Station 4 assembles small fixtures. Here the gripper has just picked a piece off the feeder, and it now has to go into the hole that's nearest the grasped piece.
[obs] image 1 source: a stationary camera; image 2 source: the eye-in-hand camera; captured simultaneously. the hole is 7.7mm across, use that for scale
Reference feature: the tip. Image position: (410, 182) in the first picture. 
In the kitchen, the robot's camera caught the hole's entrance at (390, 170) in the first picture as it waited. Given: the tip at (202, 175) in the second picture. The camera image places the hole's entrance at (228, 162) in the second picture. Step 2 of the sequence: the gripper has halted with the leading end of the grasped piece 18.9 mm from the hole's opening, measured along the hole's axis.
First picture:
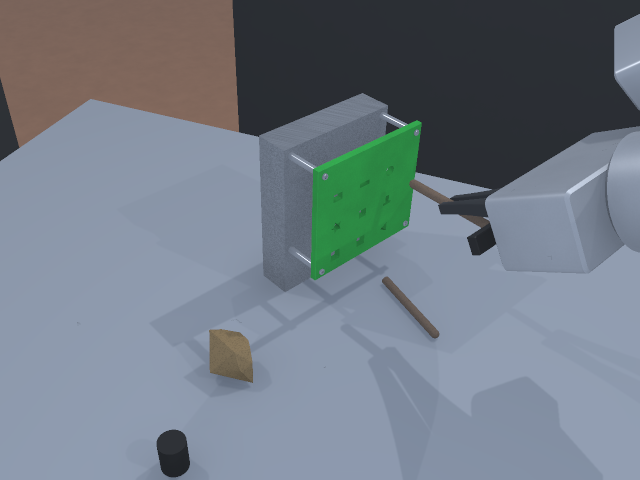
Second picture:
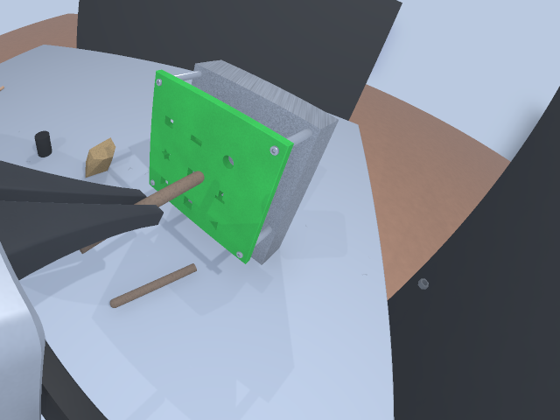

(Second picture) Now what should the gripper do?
It's lined up and straight, so push it straight in.
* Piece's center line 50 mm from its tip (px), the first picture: (469, 215)
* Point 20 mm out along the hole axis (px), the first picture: (411, 183)
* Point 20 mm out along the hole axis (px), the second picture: (200, 176)
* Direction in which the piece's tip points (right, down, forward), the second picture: [0.54, -0.45, 0.72]
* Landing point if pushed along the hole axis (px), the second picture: (228, 161)
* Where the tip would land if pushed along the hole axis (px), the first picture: (389, 170)
